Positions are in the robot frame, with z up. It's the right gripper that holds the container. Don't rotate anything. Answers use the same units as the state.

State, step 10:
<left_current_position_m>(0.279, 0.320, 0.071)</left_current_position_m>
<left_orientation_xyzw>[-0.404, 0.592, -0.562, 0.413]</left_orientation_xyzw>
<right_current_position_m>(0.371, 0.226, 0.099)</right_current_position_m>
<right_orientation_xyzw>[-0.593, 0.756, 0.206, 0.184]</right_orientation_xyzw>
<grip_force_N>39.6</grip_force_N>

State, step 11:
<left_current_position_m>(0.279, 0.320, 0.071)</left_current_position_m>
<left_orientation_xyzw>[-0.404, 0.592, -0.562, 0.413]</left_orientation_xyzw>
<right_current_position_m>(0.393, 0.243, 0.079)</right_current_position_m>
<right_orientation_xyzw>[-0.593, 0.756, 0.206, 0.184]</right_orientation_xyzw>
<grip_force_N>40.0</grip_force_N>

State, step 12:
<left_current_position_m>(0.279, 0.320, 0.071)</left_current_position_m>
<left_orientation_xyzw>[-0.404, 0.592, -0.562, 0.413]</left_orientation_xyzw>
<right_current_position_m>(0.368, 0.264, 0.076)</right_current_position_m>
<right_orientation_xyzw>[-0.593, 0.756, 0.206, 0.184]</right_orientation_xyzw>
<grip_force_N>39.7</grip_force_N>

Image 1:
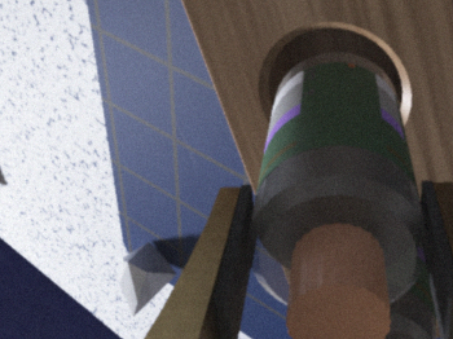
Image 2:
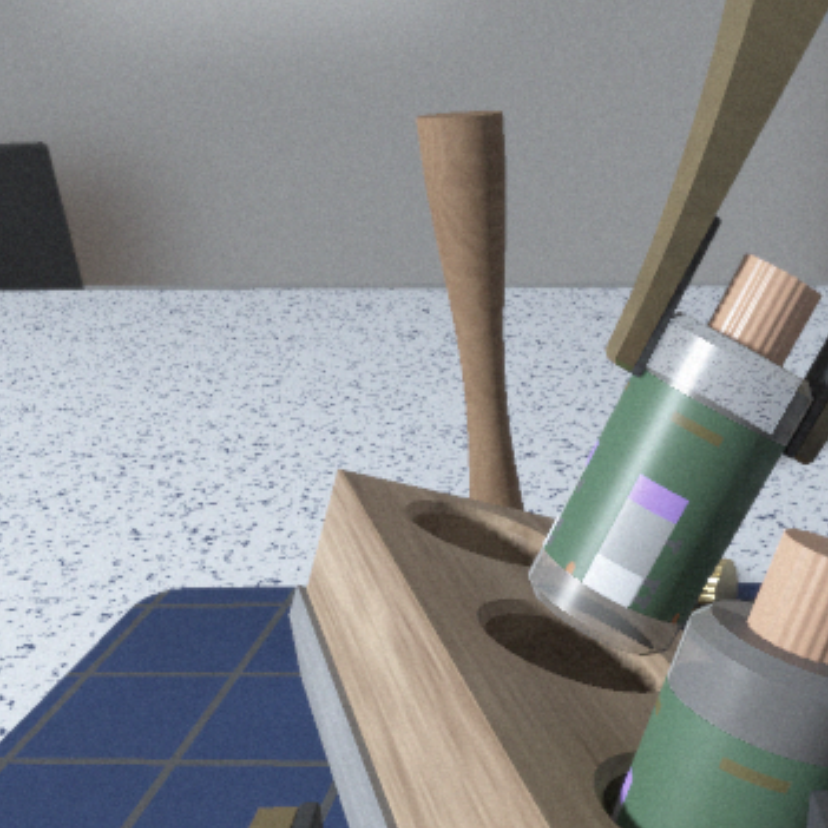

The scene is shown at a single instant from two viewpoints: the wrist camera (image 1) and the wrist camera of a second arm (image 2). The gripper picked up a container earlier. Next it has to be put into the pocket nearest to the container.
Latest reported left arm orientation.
[-0.404, 0.592, -0.562, 0.413]
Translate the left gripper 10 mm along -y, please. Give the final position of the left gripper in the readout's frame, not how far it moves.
(0.279, 0.310, 0.071)
